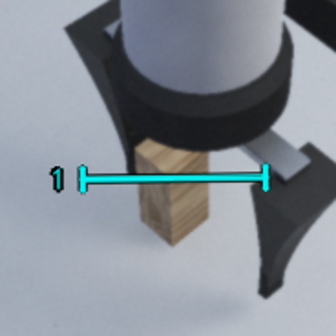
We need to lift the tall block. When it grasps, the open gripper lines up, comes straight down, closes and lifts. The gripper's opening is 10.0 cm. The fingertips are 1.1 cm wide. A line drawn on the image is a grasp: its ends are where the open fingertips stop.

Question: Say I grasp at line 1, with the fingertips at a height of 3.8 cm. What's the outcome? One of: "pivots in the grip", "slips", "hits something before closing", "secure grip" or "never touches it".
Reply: secure grip
